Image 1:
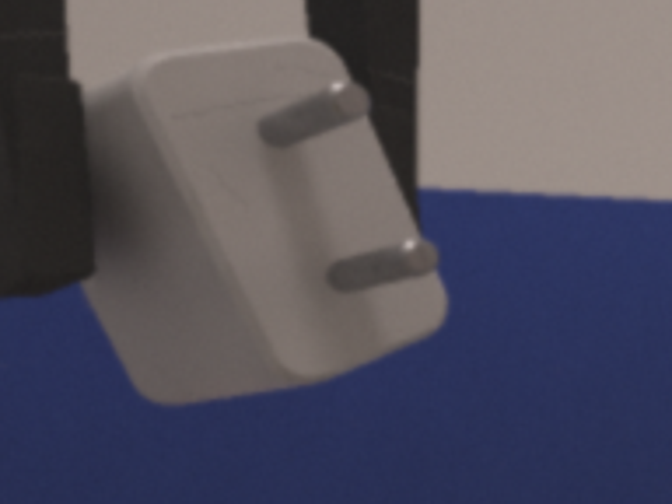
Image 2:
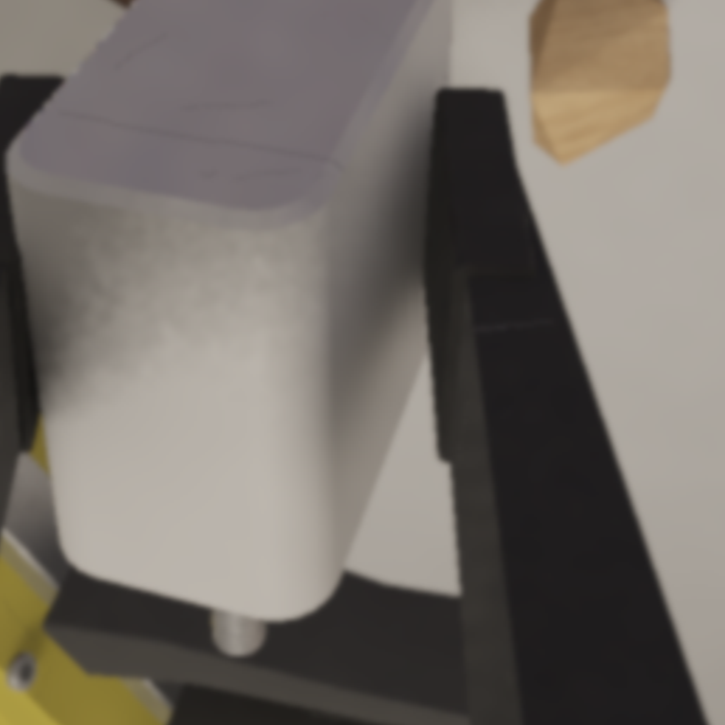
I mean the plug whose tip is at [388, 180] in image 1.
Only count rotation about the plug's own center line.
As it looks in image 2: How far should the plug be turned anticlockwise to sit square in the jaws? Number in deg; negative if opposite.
18
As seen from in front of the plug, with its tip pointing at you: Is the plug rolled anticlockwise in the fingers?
Yes
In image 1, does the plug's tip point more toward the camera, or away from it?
Toward
